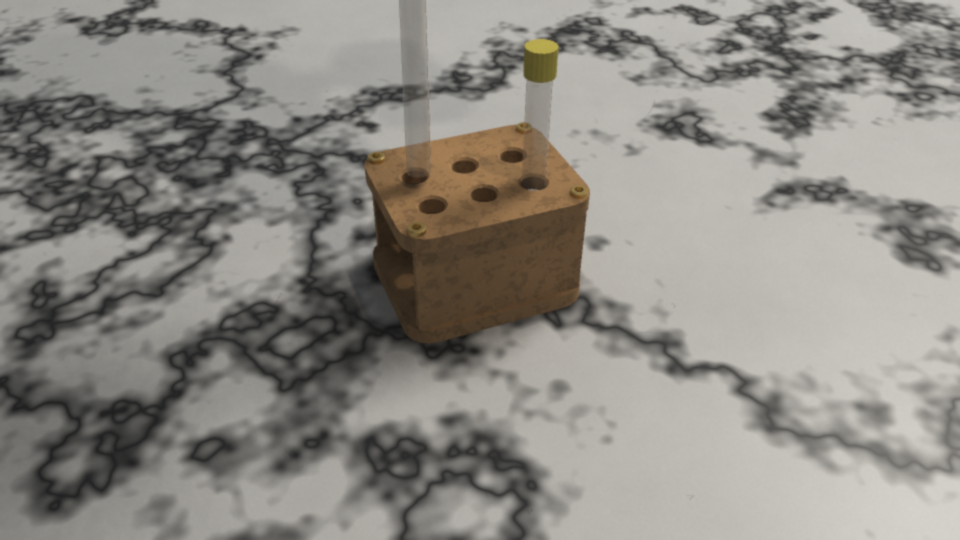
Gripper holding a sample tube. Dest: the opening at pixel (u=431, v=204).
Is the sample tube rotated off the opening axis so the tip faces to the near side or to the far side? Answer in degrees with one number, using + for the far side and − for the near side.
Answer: -13.7
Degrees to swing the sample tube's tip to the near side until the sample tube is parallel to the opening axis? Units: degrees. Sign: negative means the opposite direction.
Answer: -13.7
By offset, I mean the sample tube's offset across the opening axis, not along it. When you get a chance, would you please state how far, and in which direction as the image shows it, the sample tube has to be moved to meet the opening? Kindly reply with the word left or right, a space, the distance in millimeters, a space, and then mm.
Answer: right 4.0 mm
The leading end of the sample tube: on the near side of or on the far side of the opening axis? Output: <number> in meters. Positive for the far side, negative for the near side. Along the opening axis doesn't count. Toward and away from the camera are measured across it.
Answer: 0.0129
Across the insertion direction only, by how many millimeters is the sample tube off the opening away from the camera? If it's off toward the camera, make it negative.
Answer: +12.9 mm
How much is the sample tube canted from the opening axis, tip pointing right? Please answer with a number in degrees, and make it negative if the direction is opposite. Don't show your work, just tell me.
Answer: -0.5
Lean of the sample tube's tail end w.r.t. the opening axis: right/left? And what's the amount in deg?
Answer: 0.5 degrees right
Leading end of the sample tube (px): (418, 173)
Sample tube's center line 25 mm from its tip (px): (416, 104)
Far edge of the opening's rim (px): (431, 196)
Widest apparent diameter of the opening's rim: 27 px
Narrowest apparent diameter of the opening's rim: 16 px
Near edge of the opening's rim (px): (432, 212)
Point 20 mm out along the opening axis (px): (429, 155)
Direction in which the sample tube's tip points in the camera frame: [0.00, 0.90, 0.44]
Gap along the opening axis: 0.0045 m
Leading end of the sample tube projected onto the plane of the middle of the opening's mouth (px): (419, 184)
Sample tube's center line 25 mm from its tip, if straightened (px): (415, 110)
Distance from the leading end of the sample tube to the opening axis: 0.0135 m
